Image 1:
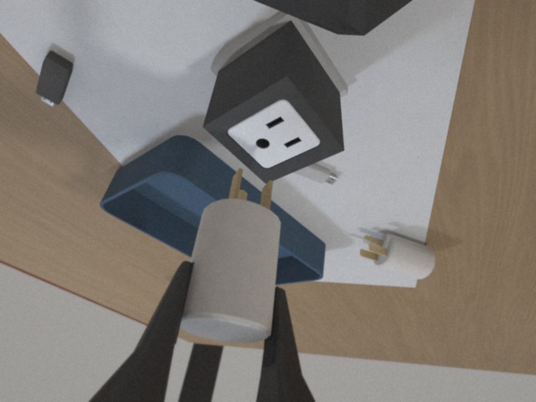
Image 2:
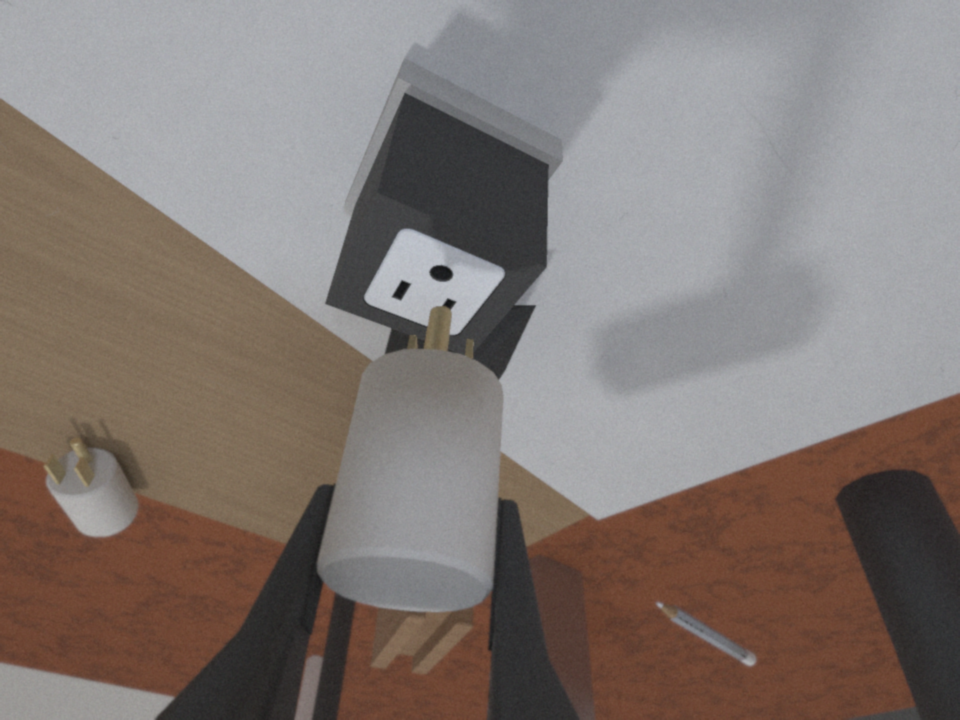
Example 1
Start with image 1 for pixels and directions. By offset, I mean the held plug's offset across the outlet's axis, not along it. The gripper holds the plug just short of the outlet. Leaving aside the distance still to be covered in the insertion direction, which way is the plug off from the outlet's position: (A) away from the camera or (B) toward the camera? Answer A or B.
A

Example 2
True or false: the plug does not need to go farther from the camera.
True

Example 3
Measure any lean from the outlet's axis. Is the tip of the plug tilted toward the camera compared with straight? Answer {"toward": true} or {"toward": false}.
{"toward": true}

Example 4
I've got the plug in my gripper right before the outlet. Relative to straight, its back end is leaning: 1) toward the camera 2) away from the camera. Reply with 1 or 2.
2

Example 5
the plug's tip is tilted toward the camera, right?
yes

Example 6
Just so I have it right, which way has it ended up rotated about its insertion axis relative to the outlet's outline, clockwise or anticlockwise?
Anticlockwise

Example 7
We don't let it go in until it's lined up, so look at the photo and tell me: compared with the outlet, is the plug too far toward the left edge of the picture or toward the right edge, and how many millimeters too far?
Toward the left edge, 8.3 mm

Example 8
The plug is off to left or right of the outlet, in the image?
Left

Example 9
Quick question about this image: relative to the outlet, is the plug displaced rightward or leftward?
It's displaced leftward.
